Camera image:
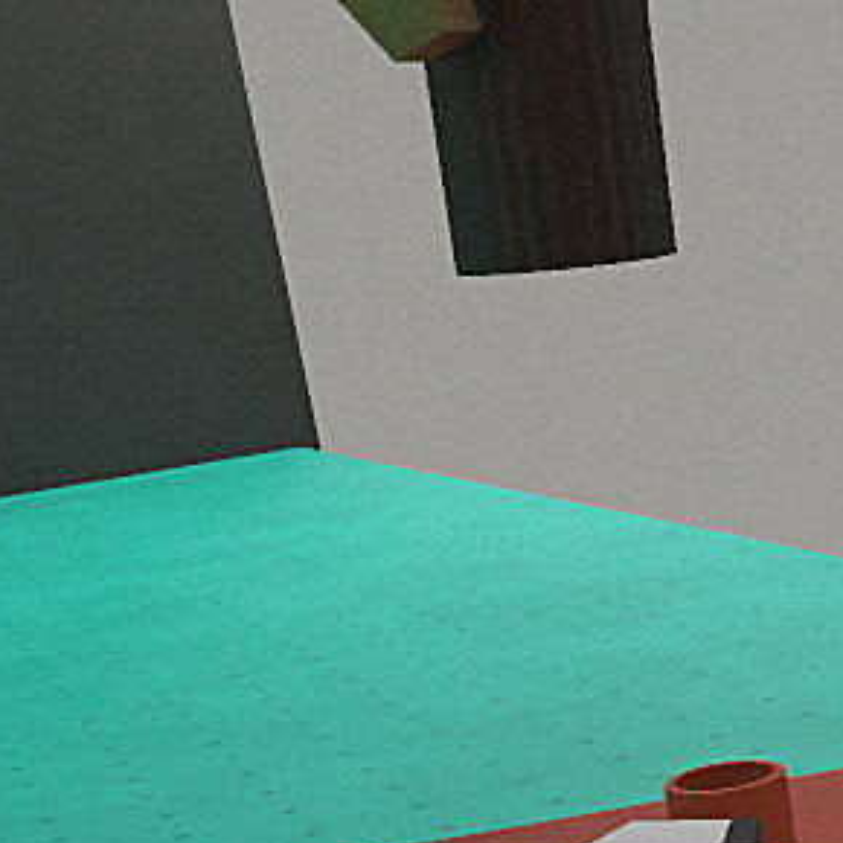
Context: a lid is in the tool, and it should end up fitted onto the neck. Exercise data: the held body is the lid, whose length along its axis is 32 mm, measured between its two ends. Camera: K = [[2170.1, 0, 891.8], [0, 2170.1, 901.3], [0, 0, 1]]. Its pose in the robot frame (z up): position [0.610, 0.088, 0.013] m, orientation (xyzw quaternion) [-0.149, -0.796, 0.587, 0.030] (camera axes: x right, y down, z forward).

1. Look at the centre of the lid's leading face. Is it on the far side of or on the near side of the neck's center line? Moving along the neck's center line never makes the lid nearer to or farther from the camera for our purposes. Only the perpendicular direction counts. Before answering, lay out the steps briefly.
Leading end at (567, 263), neck at (724, 776)
Gap along the axis ≈ 41.7 mm
Pushed straight on, it lands at (654, 781)
Its miss has a component of 6.1 px to the far side
Scale that way ≈ 2.95 px/mm
Offset = 6.1 / 2.95 = 2.1 mm
So: far side
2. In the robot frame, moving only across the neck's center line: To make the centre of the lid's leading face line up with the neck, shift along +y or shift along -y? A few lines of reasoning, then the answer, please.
Move right ≈ 5.8 mm, along [-0.99, 0.15, 0.00]
Move to the far side ≈ -2.1 mm, along [-0.15, -0.99, 0.00]
y: 5.8 × 0.15 + -2.1 × -0.99 = 2.9 mm
So: +y
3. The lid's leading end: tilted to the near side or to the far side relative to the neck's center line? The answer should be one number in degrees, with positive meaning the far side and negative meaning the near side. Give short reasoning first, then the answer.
If it were straight, the lid would be seen about 89° from end-on
It's seen about 87° from end-on
Its rear end leans 89 - 87 = 2° to the near side, so its leading end points to the far side
So: 2
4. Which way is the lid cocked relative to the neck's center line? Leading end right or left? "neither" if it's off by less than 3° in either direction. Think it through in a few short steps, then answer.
Leading end at (567, 263)
10 mm back along its center line: (548, 126)
If it were straight, that would be at (544, 126)
The difference has a component of 4.5 px right
At about 13.28 px/mm, that's 4.5 / 13.28 = 0.3 mm
Its rear end leans asin(0.3 / 10) = 2° that way, so its leading end points left
So: neither
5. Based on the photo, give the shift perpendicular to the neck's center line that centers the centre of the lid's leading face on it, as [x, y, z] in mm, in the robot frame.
[-5.4, 2.9, 0.0]
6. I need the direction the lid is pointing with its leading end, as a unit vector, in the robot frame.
[0.03, -0.04, -1.00]
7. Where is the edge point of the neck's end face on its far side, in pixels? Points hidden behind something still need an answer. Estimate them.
(721, 761)
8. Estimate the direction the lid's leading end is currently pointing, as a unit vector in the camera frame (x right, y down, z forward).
[0.09, 0.93, 0.34]
